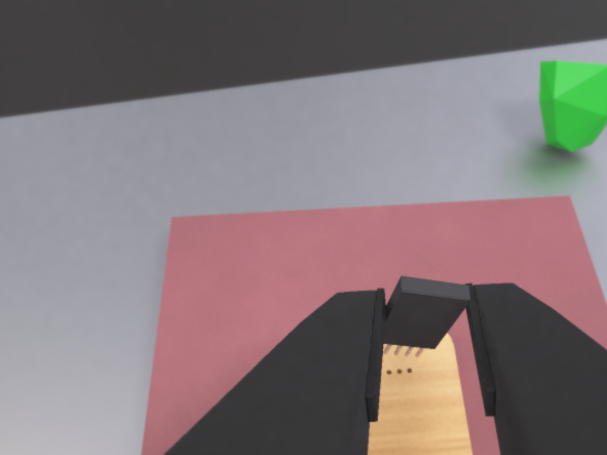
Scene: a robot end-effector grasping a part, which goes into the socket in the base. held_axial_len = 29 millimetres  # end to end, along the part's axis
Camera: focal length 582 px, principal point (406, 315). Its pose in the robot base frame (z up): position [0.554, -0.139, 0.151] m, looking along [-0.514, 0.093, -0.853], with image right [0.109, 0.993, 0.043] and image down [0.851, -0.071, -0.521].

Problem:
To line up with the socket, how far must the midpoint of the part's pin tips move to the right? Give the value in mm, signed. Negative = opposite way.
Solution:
-1
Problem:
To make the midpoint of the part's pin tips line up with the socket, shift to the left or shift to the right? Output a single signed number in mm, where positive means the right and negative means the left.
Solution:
-1
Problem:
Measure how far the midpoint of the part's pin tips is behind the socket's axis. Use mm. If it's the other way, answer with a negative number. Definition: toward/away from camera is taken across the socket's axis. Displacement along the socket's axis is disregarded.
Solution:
-1
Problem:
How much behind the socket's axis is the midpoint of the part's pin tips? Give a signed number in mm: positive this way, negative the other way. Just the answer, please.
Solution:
-1
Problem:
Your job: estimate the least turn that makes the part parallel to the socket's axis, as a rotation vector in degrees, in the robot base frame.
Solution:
[13, -3, 0]
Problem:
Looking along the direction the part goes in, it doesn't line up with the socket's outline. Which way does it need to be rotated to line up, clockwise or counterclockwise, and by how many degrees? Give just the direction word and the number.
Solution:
counterclockwise 5
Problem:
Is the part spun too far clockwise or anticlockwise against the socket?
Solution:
clockwise
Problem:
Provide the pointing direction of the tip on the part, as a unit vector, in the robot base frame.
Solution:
[-0.05, -0.23, -0.97]
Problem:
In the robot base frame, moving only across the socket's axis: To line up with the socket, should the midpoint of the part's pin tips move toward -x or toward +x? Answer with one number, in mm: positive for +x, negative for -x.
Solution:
-1
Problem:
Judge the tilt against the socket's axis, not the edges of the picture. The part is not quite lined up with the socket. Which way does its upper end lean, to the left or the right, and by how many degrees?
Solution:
To the right, 14°
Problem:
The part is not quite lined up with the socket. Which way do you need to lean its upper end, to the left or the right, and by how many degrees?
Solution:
To the left, 14°
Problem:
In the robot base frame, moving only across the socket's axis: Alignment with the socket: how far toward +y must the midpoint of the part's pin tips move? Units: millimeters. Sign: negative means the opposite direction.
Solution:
-1
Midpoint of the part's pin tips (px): (396, 353)
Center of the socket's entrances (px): (389, 372)
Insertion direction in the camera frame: [-0.04, 0.52, 0.85]
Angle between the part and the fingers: 59 degrees
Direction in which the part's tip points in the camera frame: [-0.28, 0.48, 0.83]
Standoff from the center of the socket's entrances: 11 mm
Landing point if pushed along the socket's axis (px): (394, 374)
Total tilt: 14 degrees
